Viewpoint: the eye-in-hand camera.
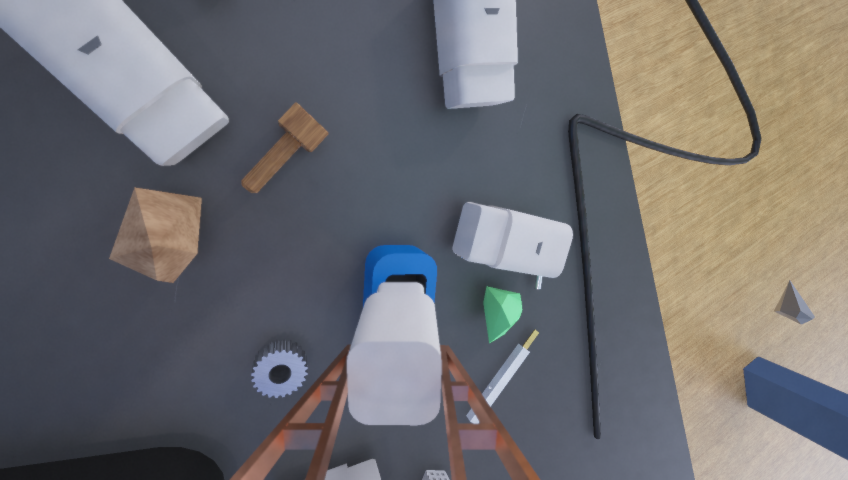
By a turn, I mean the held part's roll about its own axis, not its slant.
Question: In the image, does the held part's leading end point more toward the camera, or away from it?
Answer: away
